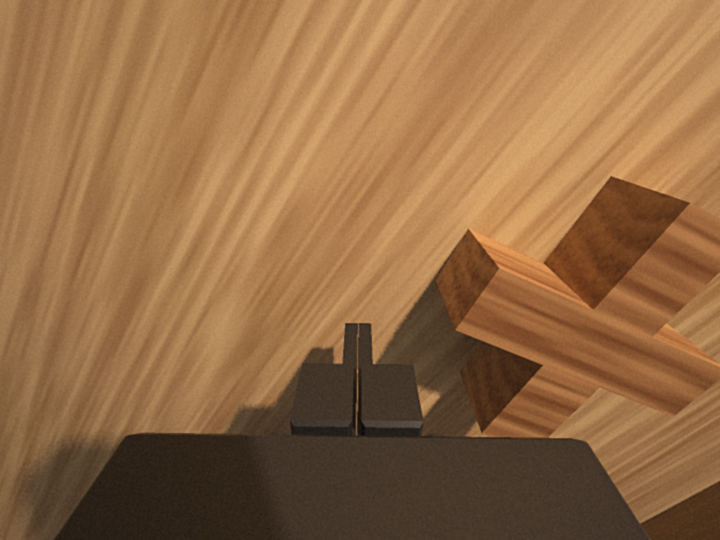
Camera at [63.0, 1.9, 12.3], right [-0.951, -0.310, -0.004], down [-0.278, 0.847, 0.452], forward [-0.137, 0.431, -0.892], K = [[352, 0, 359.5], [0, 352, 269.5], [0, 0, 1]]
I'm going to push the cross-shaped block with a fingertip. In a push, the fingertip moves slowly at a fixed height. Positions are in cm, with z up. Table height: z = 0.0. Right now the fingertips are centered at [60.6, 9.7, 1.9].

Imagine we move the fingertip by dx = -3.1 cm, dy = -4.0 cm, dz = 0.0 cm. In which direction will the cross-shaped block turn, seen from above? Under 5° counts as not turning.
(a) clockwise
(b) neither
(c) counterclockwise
a

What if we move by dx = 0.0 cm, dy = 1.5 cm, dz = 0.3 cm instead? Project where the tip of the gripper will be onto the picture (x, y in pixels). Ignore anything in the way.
[345, 375]
